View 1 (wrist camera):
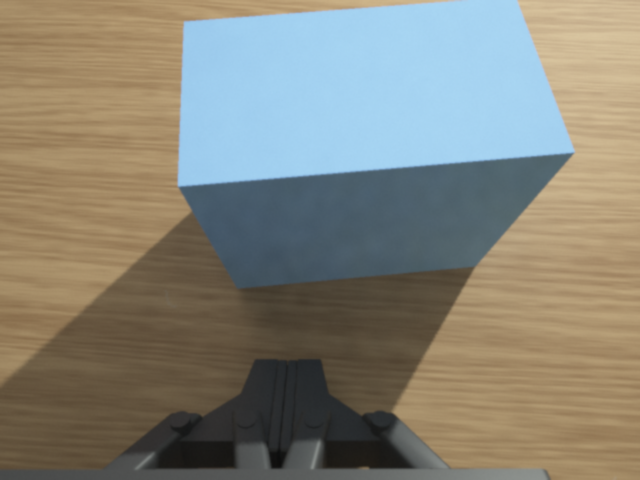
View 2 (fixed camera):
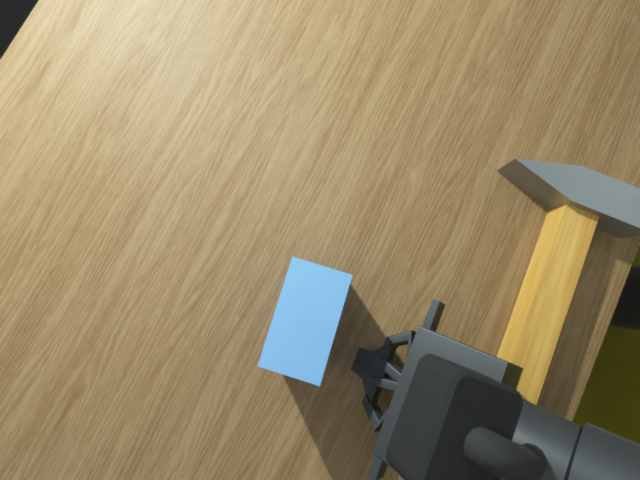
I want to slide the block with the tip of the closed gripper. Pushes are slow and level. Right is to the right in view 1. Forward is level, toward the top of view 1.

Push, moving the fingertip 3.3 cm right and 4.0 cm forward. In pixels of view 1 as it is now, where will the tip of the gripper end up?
(397, 240)

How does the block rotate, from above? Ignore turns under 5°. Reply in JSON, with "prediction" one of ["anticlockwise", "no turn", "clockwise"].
{"prediction": "anticlockwise"}
